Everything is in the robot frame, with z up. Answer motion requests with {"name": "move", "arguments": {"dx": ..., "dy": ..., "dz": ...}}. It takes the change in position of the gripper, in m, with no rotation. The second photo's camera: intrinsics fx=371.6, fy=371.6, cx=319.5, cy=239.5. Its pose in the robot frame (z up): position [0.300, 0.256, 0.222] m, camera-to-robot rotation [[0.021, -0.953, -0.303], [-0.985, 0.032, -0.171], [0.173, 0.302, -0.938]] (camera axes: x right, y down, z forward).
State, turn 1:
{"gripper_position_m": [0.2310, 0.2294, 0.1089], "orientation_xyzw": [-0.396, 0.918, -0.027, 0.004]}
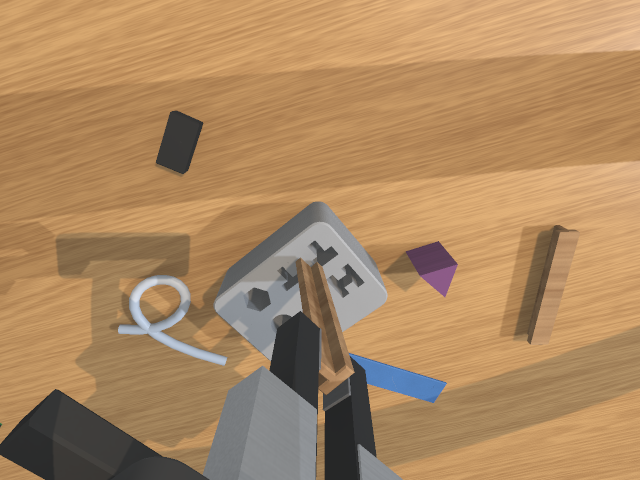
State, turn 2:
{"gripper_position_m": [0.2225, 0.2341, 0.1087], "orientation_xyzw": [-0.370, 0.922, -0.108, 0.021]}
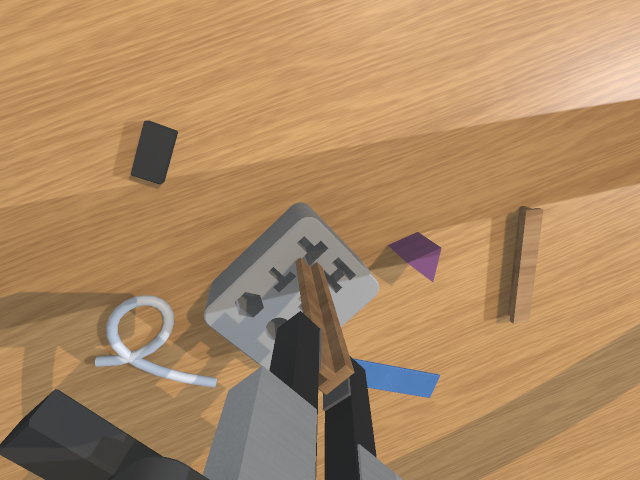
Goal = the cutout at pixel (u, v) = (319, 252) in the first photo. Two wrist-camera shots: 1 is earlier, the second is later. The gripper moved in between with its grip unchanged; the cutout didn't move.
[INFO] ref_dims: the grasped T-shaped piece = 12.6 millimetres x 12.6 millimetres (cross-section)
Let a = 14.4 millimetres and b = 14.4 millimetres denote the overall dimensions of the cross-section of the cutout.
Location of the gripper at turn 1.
[0.2310, 0.2294, 0.1089]
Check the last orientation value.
[-0.370, 0.922, -0.108, 0.021]
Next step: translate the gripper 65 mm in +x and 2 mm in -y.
{"name": "move", "arguments": {"dx": 0.0650, "dy": -0.0020, "dz": 0.0000}}
